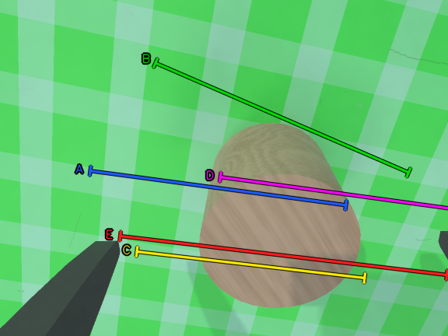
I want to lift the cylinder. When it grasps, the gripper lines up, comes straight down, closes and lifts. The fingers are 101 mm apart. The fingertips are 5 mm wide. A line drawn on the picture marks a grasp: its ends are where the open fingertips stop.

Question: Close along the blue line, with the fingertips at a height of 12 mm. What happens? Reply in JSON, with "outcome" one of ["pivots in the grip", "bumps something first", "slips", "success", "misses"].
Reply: {"outcome": "success"}
